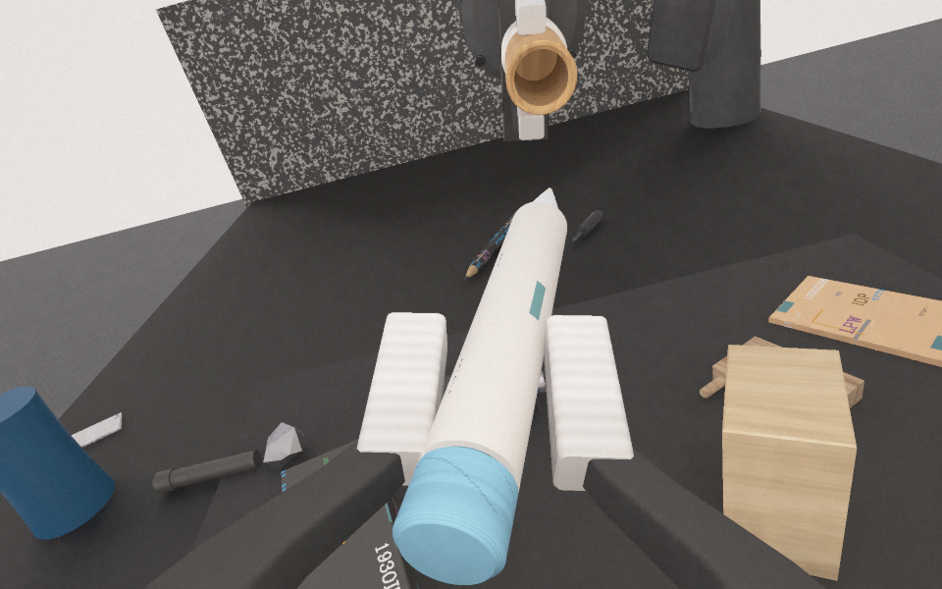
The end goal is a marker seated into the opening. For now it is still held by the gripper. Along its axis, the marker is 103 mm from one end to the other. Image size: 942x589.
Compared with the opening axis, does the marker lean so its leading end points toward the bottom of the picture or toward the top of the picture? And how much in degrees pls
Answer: 1 deg up
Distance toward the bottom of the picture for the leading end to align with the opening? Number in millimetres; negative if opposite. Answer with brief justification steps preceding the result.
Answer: Leading end at (549, 190), opening at (541, 79)
Gap along the axis ≈ 46.1 mm
Pushed straight in, it lands at (539, 139)
Its miss has a component of 59.9 px toward the bottom of the picture
Scale that way ≈ 3.18 px/mm
Offset = 59.9 / 3.18 = 18.8 mm
Answer: -18.8
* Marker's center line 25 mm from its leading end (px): (537, 232)
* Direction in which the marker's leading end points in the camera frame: [0.23, -0.53, 0.82]
